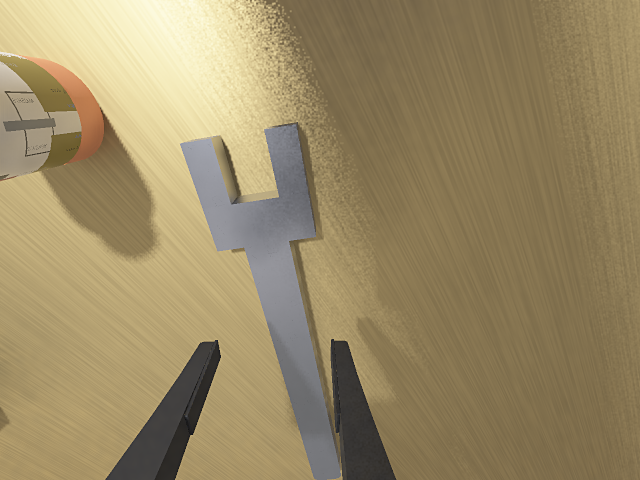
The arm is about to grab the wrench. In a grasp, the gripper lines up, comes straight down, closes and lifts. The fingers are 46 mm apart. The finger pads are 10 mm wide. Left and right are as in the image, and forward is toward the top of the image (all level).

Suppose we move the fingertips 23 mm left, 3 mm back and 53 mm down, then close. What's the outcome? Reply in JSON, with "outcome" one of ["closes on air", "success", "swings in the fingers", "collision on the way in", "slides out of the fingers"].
{"outcome": "collision on the way in"}

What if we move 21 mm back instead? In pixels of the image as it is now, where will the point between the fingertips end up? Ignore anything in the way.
(278, 382)

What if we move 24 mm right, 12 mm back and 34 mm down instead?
(327, 314)

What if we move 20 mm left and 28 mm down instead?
(242, 304)

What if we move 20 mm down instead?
(280, 315)

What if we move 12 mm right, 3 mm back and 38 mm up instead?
(300, 452)
